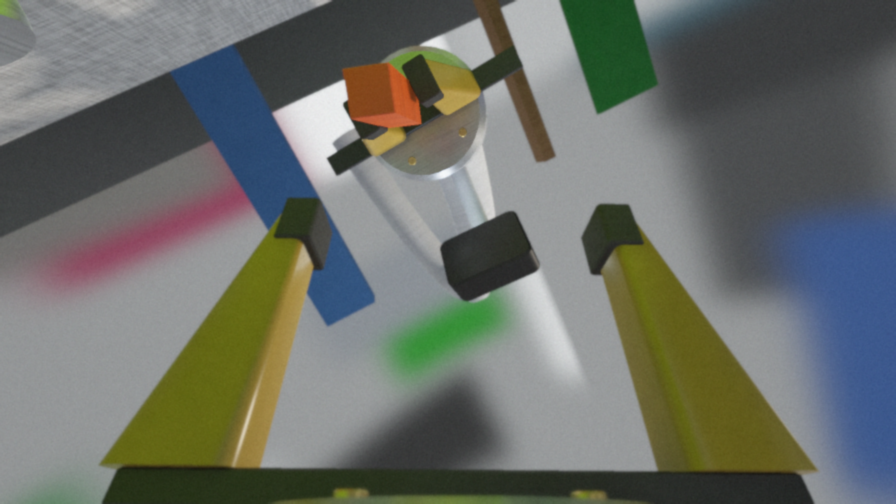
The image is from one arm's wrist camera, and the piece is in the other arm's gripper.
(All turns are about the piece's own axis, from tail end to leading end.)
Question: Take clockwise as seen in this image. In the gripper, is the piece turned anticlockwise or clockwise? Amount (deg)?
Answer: 22° clockwise

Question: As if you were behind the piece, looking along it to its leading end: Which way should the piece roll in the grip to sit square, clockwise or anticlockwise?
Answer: clockwise

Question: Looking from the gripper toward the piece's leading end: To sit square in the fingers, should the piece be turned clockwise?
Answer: yes
